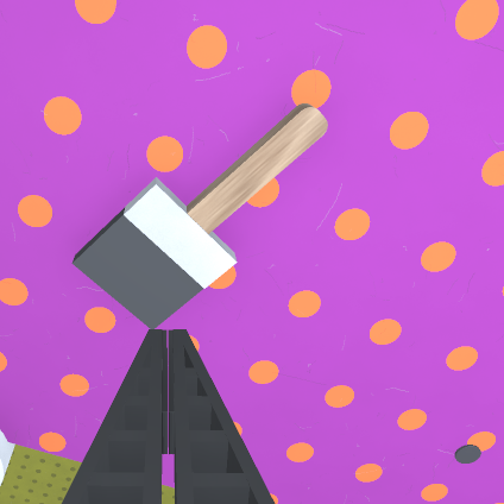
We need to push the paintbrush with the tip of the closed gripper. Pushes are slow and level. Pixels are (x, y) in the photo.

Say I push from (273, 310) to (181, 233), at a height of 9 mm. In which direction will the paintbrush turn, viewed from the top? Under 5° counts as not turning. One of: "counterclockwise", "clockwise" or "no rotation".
no rotation
